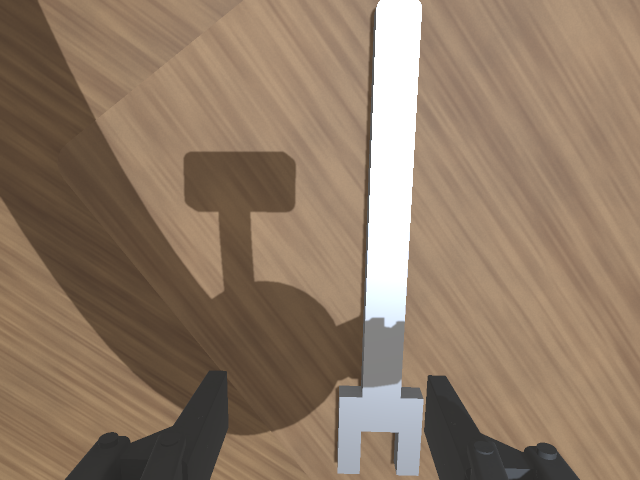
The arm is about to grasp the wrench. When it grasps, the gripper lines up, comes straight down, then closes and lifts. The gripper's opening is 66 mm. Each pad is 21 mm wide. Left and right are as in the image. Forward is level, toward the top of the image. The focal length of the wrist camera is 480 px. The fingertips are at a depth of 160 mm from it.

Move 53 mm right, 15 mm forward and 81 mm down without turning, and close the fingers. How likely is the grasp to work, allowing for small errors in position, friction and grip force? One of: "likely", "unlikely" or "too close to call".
too close to call
